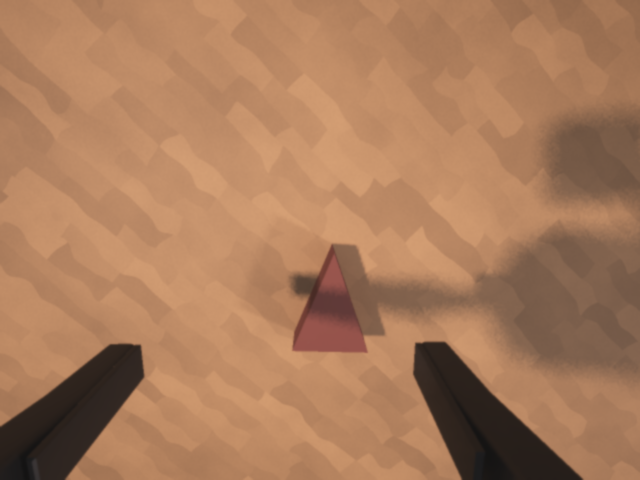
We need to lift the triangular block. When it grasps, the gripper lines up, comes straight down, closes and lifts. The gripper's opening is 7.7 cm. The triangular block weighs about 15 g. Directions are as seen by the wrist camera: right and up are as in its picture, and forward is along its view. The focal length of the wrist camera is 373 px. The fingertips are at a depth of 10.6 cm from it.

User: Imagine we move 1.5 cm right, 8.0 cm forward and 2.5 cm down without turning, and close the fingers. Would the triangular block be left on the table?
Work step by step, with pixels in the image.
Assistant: Open fingertips: [250, 358] and [404, 357]
Their height above the table: 0.8 cm
Way in: clear.
Between the pads: nothing. They close 0.4 cm to the side of it.
Answer: Yes.

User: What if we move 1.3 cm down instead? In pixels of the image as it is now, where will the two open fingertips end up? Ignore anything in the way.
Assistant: [143, 407] and [413, 404]
